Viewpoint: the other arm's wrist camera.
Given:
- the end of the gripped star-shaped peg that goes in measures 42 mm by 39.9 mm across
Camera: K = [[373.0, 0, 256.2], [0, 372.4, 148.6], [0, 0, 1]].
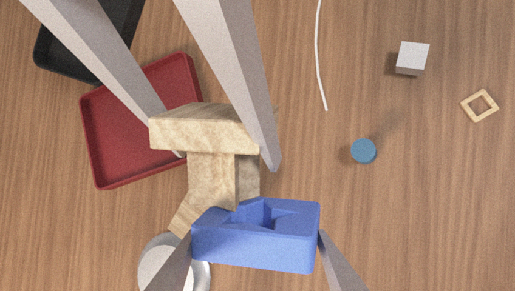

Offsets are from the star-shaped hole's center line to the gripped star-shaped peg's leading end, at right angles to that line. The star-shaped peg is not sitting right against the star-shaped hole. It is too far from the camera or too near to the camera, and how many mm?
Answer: Too far from the camera, by 14.1 mm.
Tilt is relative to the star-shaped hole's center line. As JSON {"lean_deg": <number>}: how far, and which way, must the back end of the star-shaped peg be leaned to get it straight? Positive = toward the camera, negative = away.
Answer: {"lean_deg": -4}
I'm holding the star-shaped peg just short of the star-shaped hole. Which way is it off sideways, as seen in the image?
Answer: Left.
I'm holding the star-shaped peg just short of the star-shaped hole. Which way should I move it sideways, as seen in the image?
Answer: Right.
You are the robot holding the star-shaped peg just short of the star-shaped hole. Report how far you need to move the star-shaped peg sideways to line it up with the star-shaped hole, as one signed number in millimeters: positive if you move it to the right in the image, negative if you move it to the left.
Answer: +18.6 mm
